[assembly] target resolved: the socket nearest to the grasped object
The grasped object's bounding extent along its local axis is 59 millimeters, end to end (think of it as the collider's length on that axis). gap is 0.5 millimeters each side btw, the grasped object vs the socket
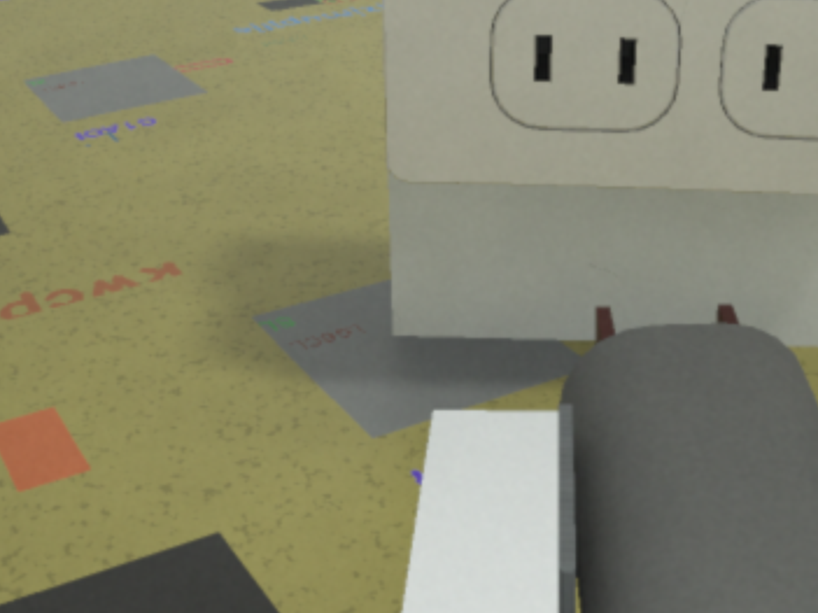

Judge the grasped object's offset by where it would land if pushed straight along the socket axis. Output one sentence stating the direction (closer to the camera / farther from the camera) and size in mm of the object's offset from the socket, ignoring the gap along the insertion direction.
The object is 9.3 mm farther from the camera.
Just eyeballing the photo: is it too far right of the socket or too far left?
It's too far right.
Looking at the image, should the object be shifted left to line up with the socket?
Yes
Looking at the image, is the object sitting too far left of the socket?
No
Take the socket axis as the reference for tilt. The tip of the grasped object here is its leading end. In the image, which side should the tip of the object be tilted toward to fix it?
Right
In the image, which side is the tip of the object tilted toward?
Left
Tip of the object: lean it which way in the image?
Right
